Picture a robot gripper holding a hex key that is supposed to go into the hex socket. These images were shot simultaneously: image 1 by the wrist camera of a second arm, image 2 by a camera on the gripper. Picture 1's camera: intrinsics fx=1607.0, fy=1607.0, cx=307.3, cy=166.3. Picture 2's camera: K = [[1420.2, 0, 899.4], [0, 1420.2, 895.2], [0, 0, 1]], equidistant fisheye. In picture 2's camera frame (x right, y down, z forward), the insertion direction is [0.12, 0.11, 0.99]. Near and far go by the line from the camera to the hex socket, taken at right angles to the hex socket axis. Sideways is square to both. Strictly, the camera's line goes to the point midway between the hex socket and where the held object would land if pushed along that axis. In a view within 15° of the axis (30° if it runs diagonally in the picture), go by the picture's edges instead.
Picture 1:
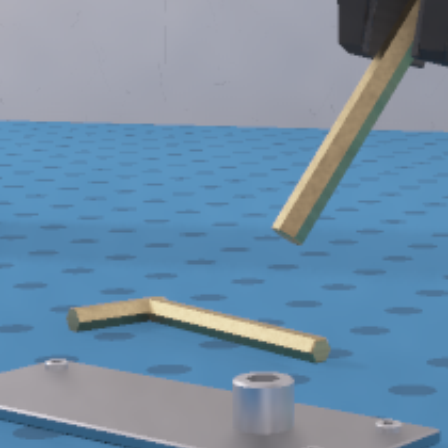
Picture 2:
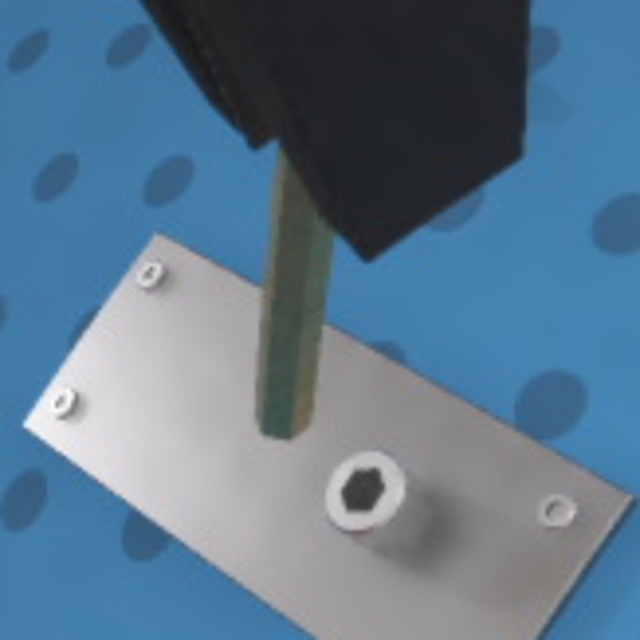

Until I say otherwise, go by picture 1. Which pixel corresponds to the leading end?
[285, 237]
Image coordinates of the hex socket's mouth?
[263, 378]
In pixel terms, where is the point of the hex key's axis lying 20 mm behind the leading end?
[355, 123]
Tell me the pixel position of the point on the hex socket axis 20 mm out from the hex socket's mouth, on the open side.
[262, 245]
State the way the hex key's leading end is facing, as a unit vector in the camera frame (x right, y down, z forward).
[-0.51, 0.84, -0.17]
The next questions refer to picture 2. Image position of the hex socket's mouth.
[362, 490]
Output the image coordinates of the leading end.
[282, 421]
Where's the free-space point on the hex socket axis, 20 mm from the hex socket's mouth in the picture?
[260, 410]
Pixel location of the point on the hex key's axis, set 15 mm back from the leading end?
[293, 298]
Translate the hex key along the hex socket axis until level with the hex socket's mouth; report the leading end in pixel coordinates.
[392, 508]
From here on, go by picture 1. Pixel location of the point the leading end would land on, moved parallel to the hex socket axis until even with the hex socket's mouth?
[286, 382]
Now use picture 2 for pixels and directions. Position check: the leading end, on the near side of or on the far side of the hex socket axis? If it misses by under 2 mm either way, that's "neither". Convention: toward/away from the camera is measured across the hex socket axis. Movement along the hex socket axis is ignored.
Near side
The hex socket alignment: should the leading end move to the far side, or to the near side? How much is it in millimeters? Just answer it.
Far side, 4 mm
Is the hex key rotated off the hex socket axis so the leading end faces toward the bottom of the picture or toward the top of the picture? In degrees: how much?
Down, 32 degrees
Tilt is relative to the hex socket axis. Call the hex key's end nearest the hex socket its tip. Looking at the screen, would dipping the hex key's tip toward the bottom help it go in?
No
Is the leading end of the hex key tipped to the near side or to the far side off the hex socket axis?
Far side
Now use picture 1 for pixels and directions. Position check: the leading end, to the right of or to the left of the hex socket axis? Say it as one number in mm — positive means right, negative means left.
+3
